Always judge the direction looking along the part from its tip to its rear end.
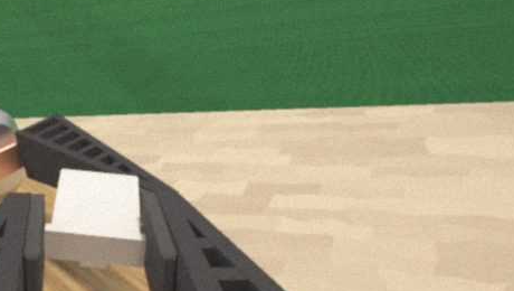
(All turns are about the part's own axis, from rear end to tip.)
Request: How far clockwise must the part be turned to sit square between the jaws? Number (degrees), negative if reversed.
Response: 4
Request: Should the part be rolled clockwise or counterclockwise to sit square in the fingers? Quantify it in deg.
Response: Clockwise, 4°
